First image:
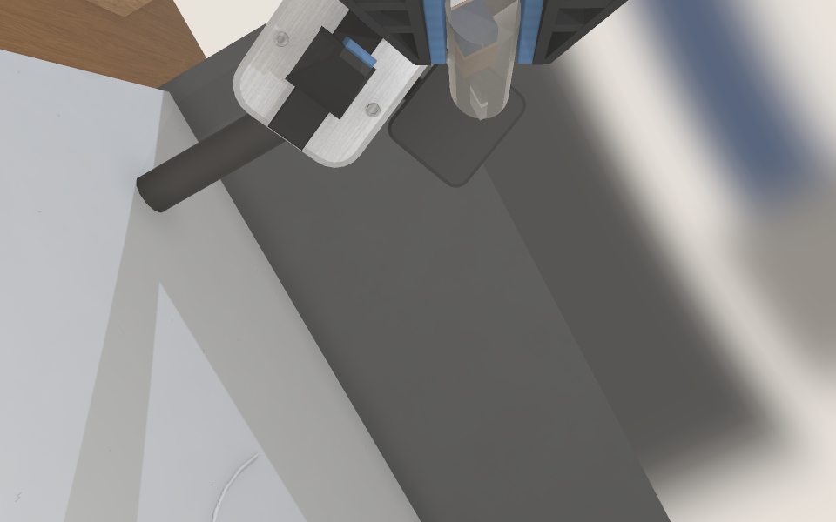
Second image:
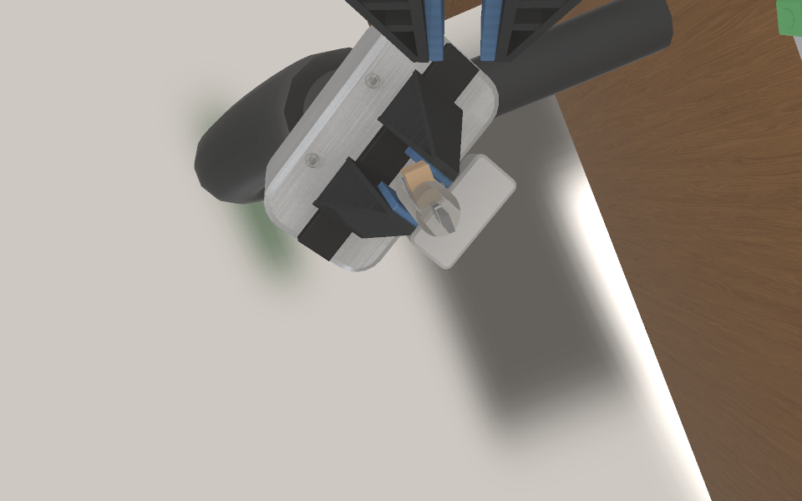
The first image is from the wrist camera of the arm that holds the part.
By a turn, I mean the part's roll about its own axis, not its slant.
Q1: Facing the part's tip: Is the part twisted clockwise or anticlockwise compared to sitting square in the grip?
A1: clockwise

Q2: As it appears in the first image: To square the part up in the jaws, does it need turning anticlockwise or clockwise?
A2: clockwise

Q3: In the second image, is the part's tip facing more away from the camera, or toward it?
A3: toward

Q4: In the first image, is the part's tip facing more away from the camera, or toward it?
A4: away

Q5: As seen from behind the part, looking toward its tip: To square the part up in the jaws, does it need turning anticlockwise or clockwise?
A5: clockwise
